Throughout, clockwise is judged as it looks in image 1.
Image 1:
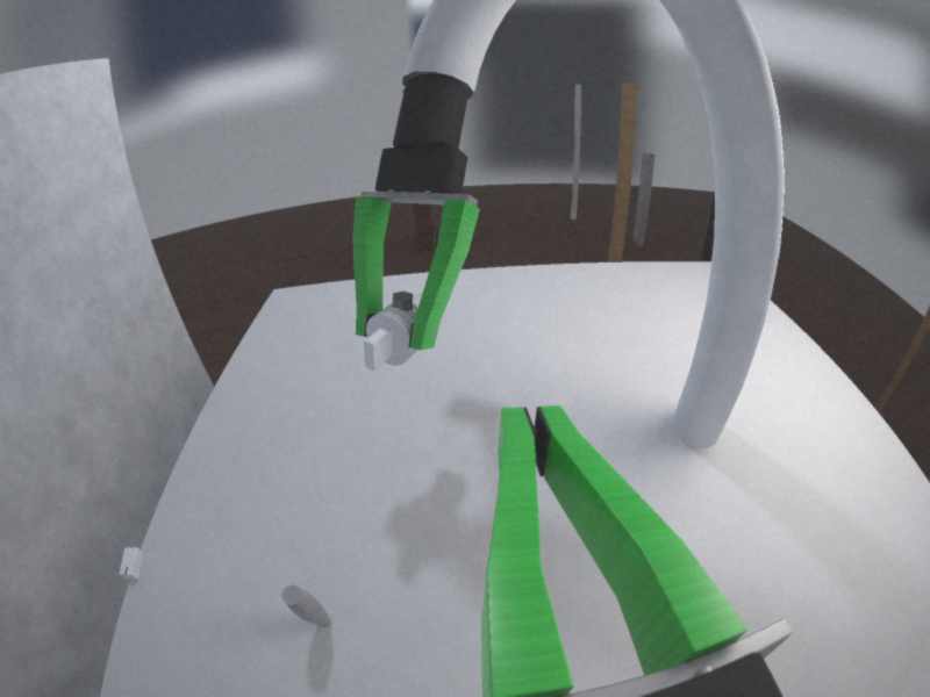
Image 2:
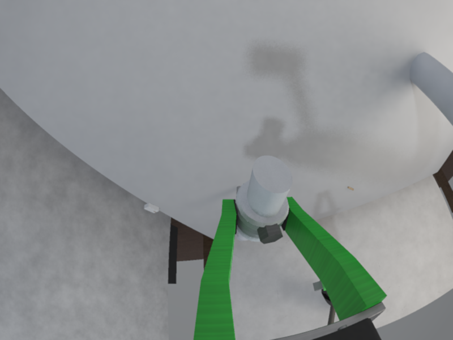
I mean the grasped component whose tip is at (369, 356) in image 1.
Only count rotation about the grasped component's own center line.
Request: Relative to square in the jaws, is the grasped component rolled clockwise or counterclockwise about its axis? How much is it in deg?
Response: Clockwise, 7°

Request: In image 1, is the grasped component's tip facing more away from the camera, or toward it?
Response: Toward
